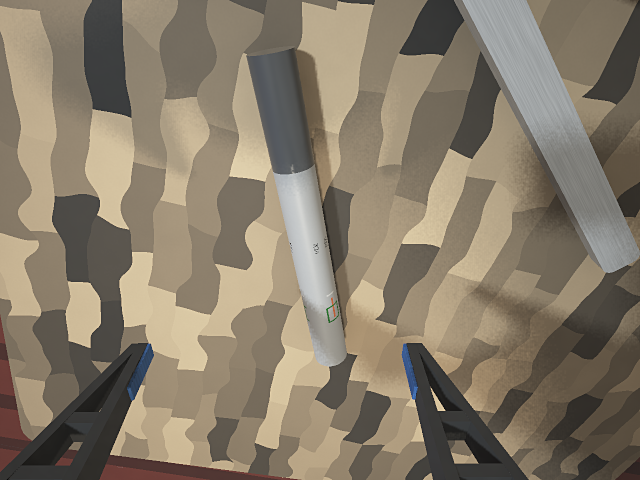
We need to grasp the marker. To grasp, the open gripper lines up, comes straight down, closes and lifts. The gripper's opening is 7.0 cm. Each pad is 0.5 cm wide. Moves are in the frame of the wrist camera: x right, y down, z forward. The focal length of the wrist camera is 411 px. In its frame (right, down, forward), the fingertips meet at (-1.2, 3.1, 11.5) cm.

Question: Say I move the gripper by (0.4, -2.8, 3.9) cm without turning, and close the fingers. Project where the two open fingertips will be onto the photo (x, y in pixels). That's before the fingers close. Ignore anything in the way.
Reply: (205, 246) and (391, 246)

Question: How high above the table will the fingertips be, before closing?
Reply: 2.4 cm

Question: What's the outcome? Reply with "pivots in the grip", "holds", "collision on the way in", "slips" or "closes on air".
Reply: closes on air
